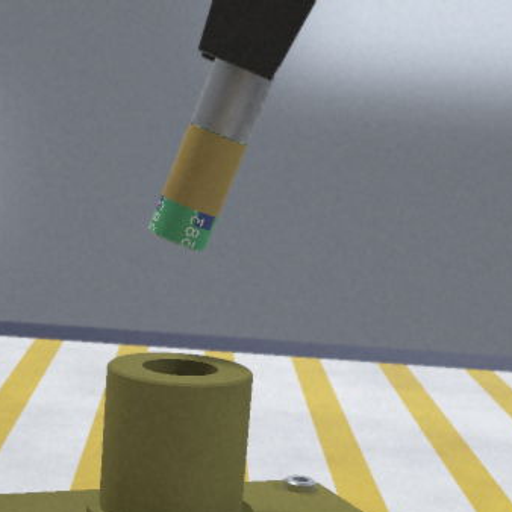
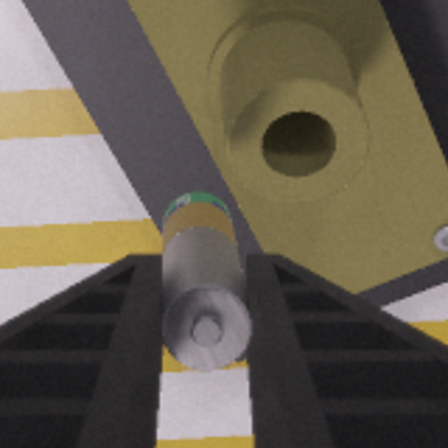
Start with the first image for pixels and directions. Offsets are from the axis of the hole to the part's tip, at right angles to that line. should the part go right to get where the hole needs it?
yes

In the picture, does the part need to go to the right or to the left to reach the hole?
It needs to go to the right.

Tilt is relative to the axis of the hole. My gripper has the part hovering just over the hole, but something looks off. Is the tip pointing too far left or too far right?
Too far left.

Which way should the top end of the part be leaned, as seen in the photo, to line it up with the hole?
Left

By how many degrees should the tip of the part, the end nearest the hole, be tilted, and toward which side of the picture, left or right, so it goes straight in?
18° to the right

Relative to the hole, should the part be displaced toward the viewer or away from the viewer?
Toward the viewer

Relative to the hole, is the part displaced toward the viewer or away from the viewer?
Away from the viewer
